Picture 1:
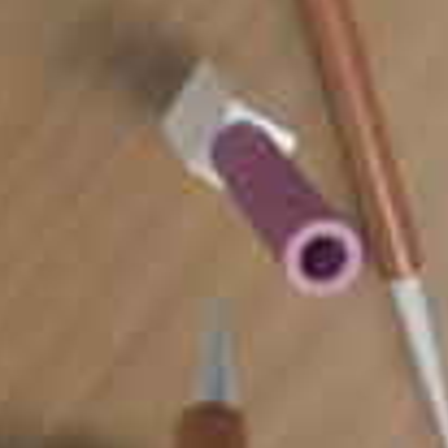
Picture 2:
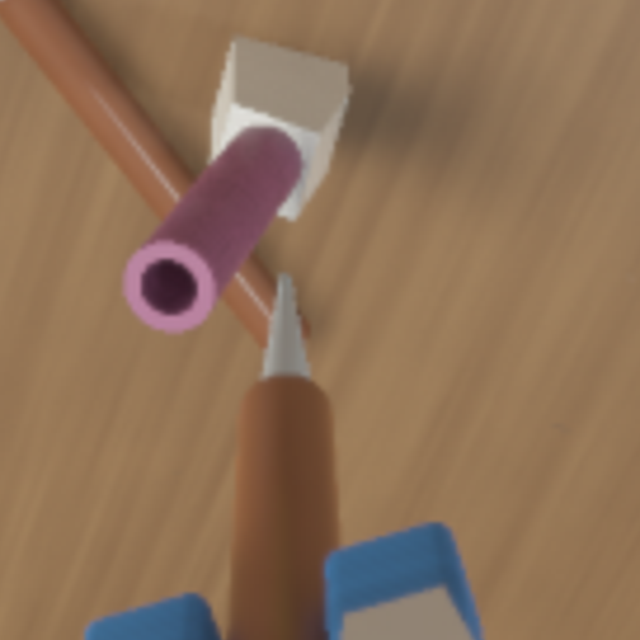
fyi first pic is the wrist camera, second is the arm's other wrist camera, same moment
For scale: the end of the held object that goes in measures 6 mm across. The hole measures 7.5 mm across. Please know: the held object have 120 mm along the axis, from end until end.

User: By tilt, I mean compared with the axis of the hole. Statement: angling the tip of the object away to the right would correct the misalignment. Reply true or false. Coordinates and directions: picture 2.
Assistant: true
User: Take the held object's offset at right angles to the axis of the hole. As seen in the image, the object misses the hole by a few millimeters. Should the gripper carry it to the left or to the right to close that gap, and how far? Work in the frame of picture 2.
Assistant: To the left, 17.3 mm
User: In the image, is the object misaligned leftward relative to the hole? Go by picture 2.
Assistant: No
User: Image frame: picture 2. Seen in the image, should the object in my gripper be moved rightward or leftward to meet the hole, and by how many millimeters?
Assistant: Leftward, 17.3 mm
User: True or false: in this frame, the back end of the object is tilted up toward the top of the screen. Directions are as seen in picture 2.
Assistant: True
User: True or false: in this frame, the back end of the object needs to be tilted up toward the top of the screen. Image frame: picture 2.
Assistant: False
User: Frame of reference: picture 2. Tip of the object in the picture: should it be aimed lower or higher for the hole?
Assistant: higher
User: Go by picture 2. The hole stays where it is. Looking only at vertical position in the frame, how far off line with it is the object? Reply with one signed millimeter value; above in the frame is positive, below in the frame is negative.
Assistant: +6.6 mm
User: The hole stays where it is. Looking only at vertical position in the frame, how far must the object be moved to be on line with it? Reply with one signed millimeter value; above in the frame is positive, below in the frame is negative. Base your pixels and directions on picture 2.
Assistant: -6.6 mm
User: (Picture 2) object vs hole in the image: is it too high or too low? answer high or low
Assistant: high
